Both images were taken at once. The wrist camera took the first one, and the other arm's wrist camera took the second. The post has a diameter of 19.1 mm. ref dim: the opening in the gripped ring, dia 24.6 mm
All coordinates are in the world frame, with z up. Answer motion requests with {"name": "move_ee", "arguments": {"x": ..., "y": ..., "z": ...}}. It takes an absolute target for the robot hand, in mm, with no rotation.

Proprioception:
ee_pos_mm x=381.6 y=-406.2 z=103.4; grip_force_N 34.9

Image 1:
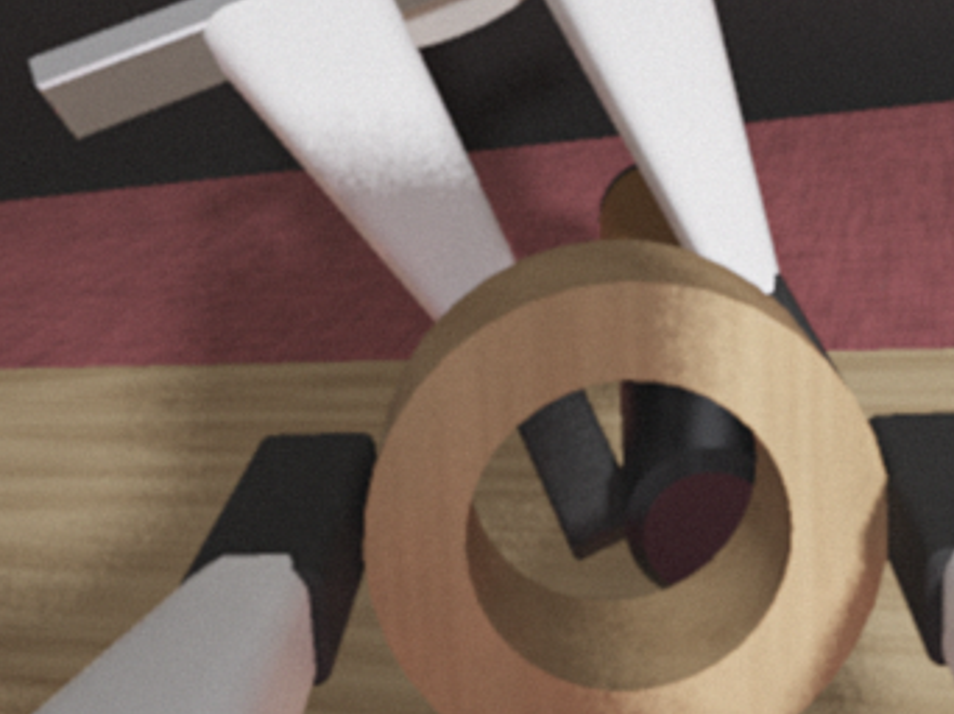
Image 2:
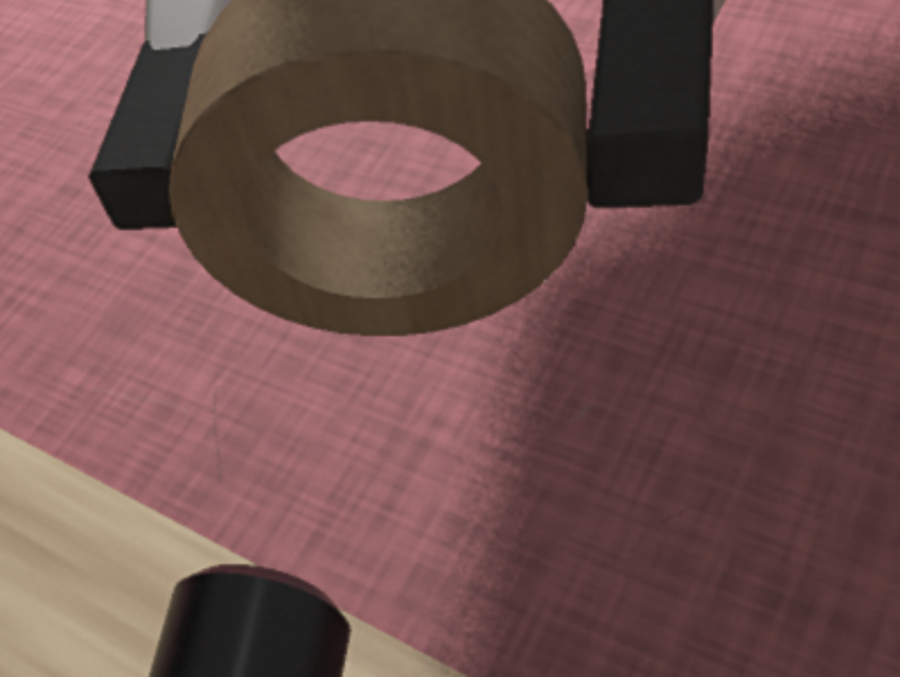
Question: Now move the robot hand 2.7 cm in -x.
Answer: {"name": "move_ee", "arguments": {"x": 354.6, "y": -406.2, "z": 103.4}}
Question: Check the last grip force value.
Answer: 34.9 N
